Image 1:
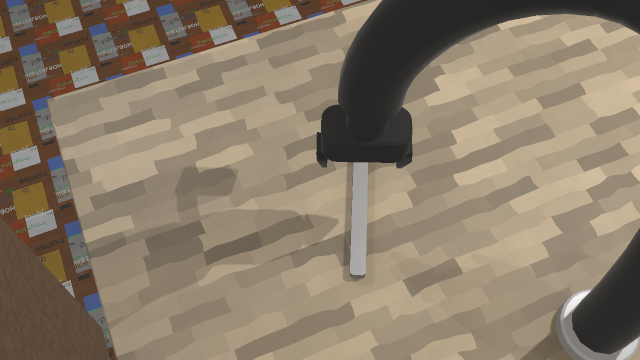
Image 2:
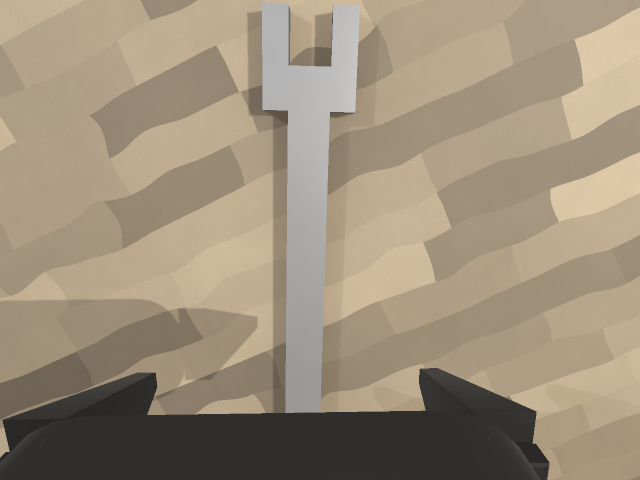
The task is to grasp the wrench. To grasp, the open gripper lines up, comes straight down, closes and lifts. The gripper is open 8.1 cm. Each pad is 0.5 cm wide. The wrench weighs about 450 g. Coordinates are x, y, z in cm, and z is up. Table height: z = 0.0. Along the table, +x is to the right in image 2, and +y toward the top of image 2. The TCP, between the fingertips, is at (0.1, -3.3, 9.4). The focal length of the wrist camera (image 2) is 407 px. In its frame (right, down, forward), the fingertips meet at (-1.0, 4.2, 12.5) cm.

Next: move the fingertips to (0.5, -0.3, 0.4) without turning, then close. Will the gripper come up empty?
No.
